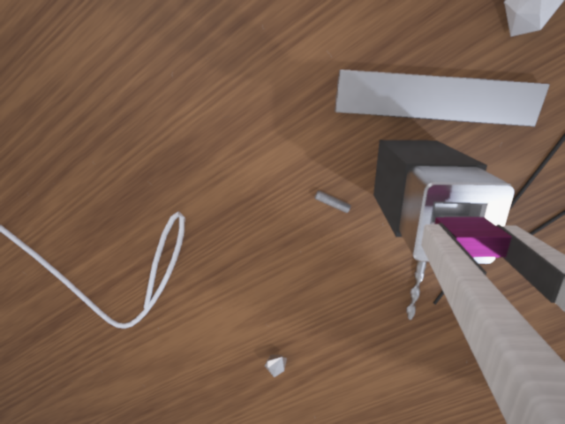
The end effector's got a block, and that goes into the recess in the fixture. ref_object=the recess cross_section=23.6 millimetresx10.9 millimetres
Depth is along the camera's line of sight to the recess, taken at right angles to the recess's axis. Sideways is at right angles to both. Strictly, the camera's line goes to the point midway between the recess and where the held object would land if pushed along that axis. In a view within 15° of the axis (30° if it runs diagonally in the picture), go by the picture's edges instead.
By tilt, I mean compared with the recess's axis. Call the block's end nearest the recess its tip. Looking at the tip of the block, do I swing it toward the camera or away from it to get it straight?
Away
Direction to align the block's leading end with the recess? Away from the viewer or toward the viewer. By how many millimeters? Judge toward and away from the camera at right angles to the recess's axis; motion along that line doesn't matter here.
6 mm away
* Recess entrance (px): (458, 215)
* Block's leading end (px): (457, 226)
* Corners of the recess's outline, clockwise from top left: (436, 204), (484, 206), (479, 225), (433, 223)
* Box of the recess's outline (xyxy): [433, 204, 484, 225]
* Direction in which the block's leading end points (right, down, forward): [0.02, -0.38, 0.92]
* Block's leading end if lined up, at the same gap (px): (472, 228)
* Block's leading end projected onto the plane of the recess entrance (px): (444, 213)
